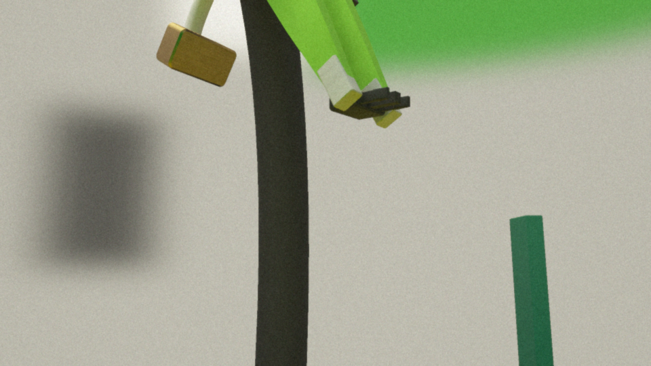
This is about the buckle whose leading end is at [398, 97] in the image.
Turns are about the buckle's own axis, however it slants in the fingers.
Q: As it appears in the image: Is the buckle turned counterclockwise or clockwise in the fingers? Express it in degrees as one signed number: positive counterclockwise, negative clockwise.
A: +4

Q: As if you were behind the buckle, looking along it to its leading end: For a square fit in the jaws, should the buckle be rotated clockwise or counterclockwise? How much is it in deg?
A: 4° counterclockwise
